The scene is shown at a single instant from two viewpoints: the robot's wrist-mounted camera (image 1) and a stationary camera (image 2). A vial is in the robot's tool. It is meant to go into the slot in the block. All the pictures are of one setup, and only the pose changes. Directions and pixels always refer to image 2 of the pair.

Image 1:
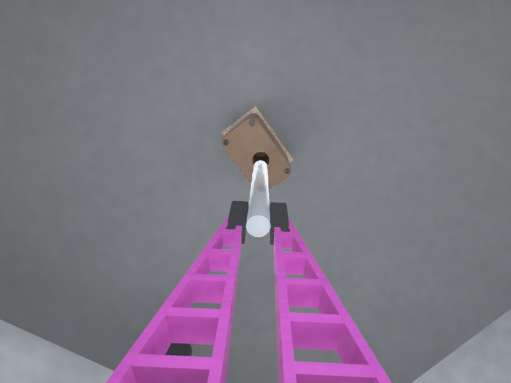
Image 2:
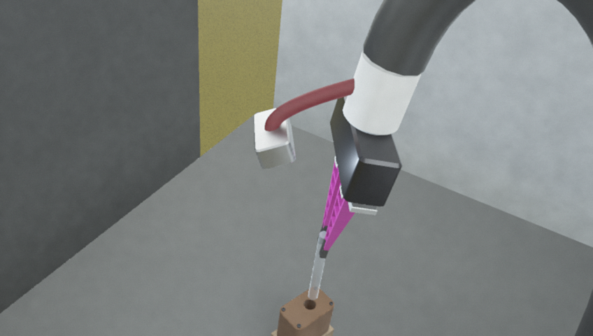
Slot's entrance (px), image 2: [309, 304]

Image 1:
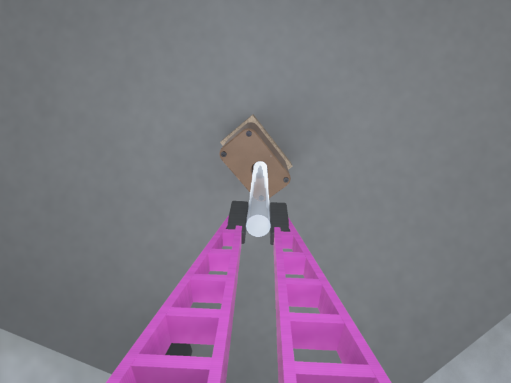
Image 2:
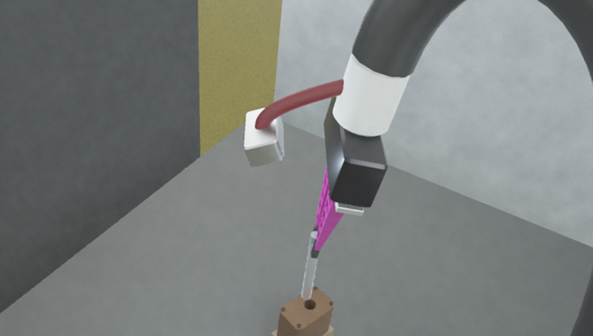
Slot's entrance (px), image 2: [309, 304]

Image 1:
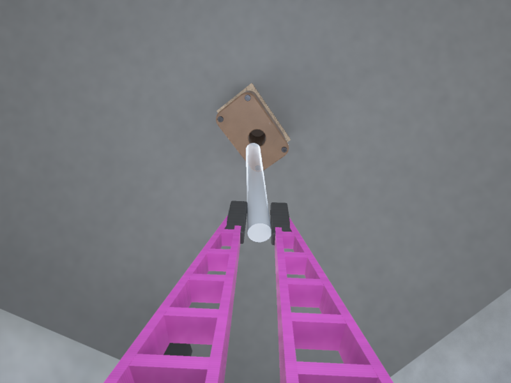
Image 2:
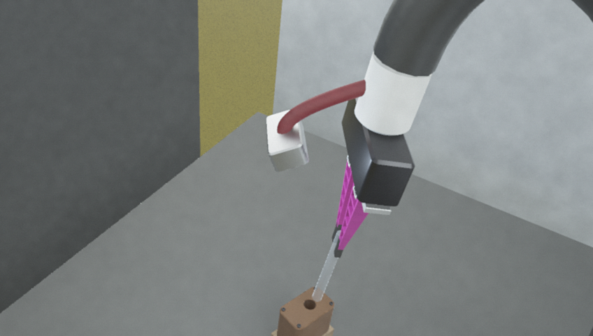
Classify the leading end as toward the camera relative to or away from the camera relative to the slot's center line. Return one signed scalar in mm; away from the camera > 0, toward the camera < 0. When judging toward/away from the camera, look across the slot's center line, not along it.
-1.5
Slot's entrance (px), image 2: [309, 304]

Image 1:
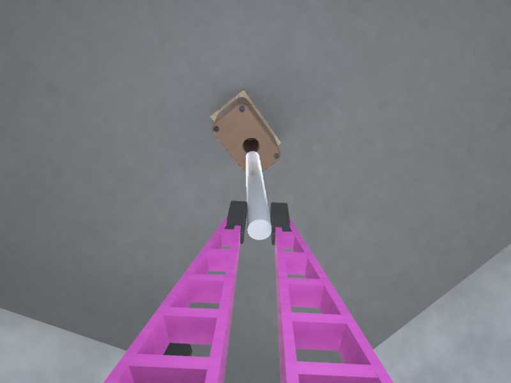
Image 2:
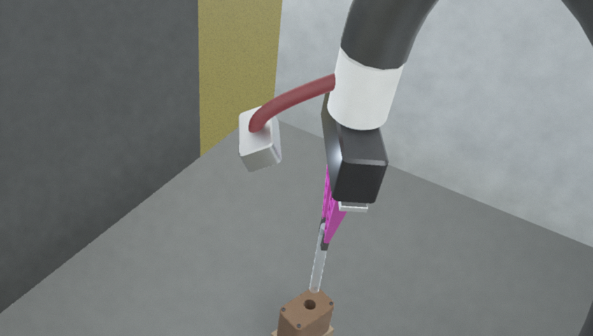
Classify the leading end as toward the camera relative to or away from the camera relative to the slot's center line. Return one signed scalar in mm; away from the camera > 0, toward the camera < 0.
+0.9
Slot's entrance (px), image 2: [309, 304]
